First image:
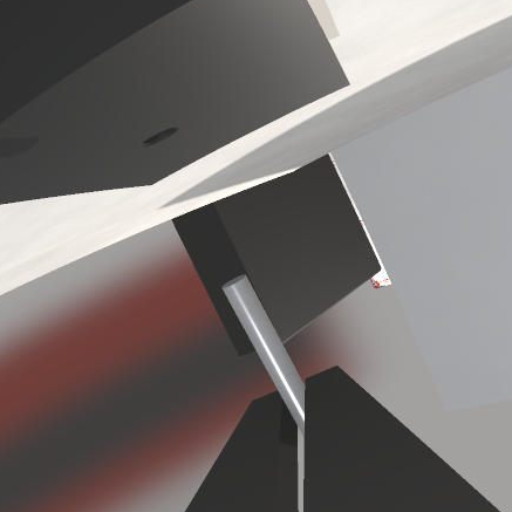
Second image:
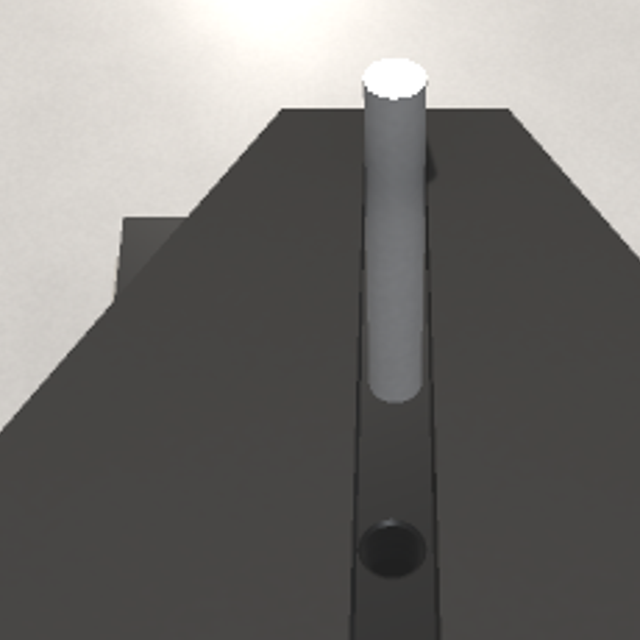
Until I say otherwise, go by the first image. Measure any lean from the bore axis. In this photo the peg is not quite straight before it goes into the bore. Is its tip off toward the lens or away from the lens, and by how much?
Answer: Toward the lens, 7°
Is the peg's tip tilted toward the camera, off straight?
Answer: Yes.
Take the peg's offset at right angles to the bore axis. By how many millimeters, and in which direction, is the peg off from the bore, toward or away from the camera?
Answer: 3 mm away from the camera
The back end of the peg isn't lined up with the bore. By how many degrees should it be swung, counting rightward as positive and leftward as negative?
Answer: -2°
